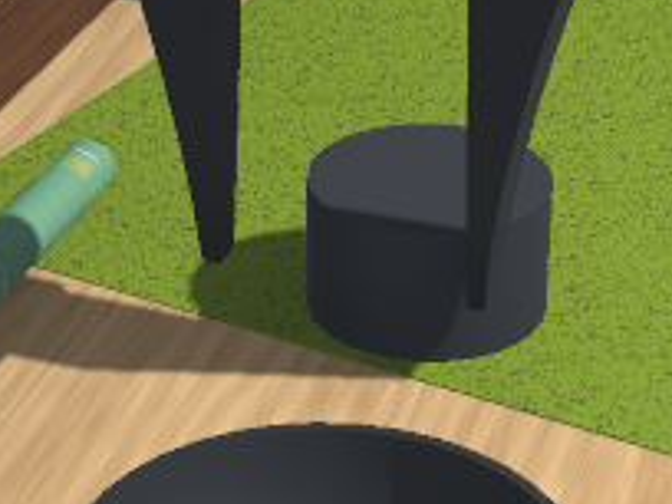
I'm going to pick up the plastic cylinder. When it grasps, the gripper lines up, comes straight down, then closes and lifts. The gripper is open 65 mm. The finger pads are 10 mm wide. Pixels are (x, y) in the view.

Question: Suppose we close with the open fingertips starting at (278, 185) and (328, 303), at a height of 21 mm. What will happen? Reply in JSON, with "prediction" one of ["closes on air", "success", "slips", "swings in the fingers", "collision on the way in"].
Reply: {"prediction": "slips"}
